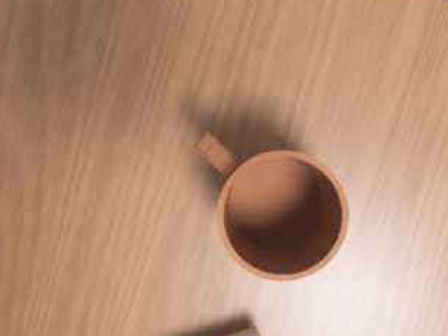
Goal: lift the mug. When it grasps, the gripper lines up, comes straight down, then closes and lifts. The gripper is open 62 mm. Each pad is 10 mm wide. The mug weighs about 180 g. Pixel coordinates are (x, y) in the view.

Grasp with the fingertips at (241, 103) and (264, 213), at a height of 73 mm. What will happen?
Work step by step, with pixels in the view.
Way in: clear.
The fingers overlap it by 6 mm from their tips.
Width at the pads: 6 mm
Once gripped, the pads press on it about 5° from head-on.
Weight: about 180 g
Center of mass: (271, 201), 29 mm horizontally from the middle of where it's gripped
The pads can hold that.
Answer: It's held firmly, and lifts cleanly.
